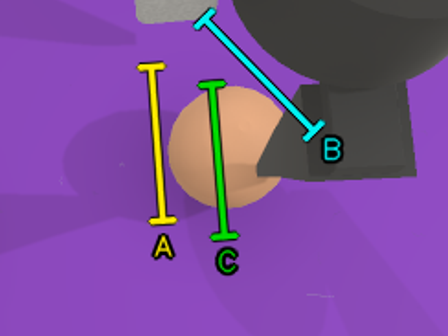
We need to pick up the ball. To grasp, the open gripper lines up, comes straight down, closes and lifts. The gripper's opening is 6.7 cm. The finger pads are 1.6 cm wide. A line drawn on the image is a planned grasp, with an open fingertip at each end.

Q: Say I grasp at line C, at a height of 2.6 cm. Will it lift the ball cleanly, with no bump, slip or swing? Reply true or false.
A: true
